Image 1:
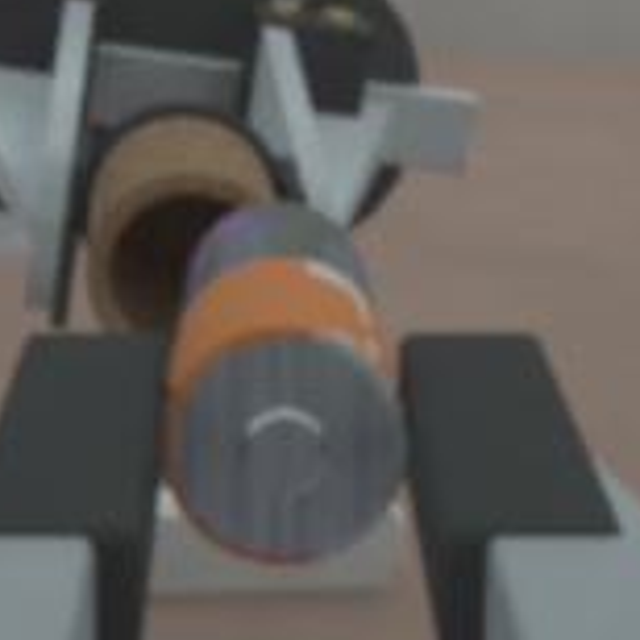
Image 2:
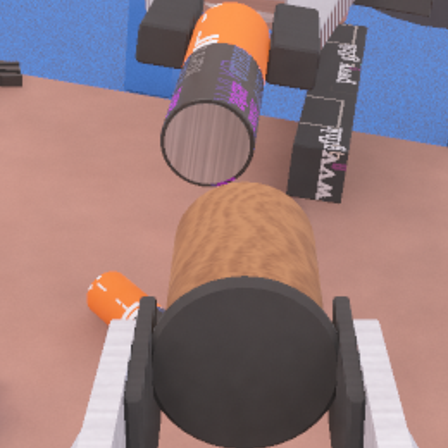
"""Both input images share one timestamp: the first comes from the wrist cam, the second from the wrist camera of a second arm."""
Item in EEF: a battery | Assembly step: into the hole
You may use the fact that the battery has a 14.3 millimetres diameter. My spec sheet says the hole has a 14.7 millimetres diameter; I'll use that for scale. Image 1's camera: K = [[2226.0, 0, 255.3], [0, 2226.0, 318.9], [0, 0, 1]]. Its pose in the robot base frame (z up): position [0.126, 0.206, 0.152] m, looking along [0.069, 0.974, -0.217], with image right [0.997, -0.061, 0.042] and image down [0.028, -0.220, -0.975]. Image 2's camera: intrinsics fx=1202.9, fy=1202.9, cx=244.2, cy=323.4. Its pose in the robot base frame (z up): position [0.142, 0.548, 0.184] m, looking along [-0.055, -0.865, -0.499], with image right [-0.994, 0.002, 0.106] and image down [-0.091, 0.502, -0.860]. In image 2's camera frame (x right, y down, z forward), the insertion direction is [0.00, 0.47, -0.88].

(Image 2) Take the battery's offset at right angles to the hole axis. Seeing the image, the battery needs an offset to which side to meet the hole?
The right
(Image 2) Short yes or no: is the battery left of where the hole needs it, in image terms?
Yes
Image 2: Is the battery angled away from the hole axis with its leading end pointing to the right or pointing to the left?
Left
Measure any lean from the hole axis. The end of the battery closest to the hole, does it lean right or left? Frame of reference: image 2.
It leans left.
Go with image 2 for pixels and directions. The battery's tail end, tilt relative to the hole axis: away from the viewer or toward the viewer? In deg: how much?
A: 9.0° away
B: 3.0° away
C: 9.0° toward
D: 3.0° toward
D
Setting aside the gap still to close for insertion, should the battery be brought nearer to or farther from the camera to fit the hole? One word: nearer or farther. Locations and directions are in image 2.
farther
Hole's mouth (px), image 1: (189, 275)
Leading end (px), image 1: (278, 289)
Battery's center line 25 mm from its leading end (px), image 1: (280, 356)
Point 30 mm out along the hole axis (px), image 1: (199, 364)
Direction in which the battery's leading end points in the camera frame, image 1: [0.00, -0.20, 0.98]
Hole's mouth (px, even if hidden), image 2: (244, 247)
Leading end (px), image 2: (207, 144)
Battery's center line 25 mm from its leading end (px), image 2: (220, 86)
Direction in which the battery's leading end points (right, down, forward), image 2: [-0.06, 0.51, -0.85]
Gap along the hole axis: 2.49 cm
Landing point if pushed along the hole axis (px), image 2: (201, 209)
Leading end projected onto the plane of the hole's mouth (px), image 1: (260, 223)
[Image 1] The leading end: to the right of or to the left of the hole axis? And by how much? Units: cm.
0.64 cm right
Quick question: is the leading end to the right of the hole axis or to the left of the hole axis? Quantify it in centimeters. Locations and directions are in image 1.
0.64 cm right
